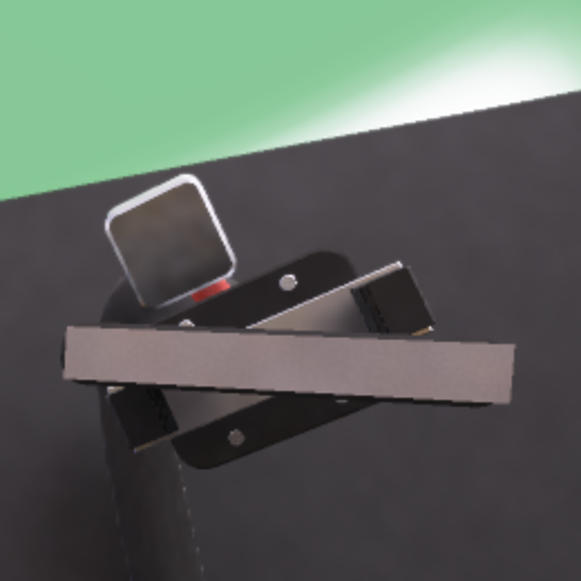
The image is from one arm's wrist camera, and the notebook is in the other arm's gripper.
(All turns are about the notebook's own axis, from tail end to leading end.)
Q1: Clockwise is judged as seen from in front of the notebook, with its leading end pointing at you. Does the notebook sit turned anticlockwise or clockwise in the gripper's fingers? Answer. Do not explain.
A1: Clockwise
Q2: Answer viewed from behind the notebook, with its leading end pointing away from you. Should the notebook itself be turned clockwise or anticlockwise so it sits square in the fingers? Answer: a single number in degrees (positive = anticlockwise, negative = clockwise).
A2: -27.3
